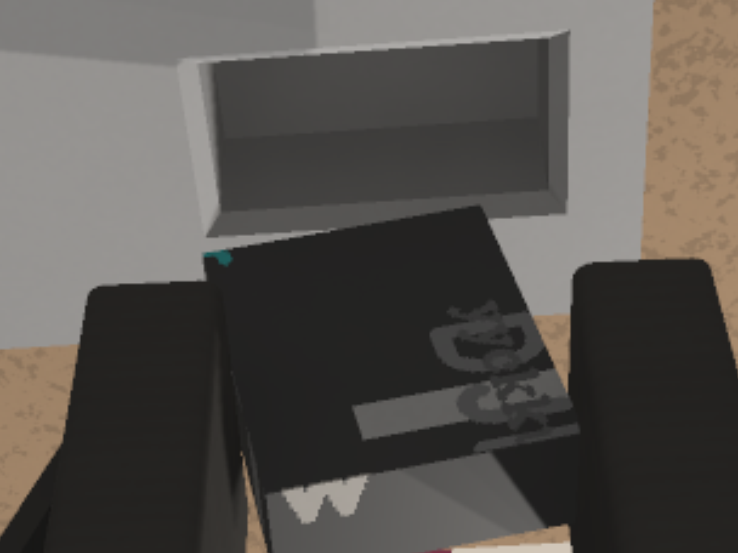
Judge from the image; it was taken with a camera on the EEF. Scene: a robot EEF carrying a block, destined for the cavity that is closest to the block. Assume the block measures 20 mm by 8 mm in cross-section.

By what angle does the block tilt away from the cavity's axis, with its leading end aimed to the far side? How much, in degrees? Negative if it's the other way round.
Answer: 1
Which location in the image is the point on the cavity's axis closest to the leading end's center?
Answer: (382, 250)
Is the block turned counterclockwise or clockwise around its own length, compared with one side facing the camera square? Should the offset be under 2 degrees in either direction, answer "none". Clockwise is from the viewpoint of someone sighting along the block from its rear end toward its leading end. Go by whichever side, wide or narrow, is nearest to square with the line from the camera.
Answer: clockwise
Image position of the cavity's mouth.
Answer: (378, 139)
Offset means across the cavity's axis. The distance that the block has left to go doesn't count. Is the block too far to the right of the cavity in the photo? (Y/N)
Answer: N
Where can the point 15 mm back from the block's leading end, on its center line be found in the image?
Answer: (393, 409)
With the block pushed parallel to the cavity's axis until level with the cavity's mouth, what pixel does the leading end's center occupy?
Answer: (343, 160)
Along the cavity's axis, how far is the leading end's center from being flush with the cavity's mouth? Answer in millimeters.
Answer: 13.5 mm
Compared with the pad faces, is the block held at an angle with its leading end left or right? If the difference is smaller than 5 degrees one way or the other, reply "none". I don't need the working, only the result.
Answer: left
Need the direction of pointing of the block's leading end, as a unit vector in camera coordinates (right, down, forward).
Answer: [-0.20, -0.67, 0.72]
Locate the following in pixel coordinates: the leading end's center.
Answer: (345, 272)
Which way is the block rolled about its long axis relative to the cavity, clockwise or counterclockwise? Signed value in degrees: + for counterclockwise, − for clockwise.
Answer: -1
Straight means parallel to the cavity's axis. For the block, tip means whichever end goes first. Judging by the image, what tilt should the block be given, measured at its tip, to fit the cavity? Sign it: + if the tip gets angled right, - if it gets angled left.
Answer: 12°
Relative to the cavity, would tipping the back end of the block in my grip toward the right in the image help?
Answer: No
